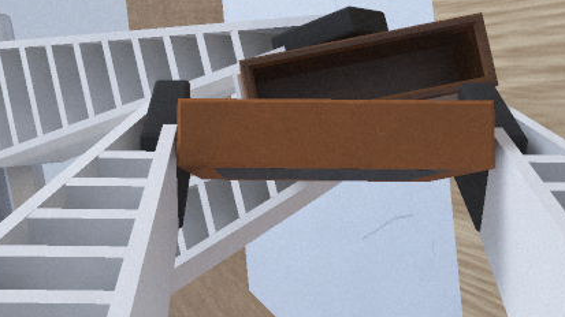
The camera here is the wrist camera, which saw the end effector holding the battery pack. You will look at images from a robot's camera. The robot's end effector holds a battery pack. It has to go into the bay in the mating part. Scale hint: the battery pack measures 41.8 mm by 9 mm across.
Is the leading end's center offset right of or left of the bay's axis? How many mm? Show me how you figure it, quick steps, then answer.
Leading end at (314, 156), bay at (368, 72)
Gap along the axis ≈ 0.5 mm
Pushed straight in, it lands at (314, 157)
Its miss has a component of 55.0 px left
Scale that way ≈ 5.33 px/mm
Offset = 55.0 / 5.33 = 10.3 mm
Final answer: 10.3 mm left

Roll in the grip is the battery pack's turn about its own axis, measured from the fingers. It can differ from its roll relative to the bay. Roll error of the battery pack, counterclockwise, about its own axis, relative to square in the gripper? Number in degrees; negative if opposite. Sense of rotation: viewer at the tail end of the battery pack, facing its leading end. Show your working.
Across its leading end, its midline runs from (205, 155) to (424, 157)
Square in the fingers, that would run from (205, 155) to (424, 157)
So it's rolled about 0°
Final answer: 0

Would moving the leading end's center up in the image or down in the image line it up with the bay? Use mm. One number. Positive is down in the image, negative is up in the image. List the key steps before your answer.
Leading end at (314, 156), bay at (368, 72)
Gap along the axis ≈ 0.5 mm
Pushed straight in, it lands at (314, 157)
Its miss has a component of 84.7 px down in the image
Scale that way ≈ 5.28 px/mm
Offset = 84.7 / 5.28 = 16.0 mm
Final answer: -16.0

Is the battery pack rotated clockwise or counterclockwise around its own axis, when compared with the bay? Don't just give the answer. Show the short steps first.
Across its leading end, its midline runs from (205, 155) to (424, 157)
Matched to the bay, that would run from (207, 178) to (422, 135)
So it's rolled about 12° clockwise
Final answer: clockwise

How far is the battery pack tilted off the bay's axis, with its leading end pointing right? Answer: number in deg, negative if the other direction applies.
1

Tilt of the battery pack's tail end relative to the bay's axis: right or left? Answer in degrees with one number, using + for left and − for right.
1

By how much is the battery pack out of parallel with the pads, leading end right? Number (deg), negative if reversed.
1

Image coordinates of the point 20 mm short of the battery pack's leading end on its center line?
(321, 148)

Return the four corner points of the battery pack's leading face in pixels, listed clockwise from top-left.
(205, 134), (424, 136), (424, 179), (205, 177)

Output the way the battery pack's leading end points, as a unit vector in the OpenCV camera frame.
[0.03, 0.09, 1.00]

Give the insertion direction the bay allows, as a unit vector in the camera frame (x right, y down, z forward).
[0.01, 0.10, 1.00]

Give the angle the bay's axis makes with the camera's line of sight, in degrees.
12

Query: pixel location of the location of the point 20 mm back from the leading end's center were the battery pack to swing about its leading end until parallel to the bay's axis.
(323, 148)

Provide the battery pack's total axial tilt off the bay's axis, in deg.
1
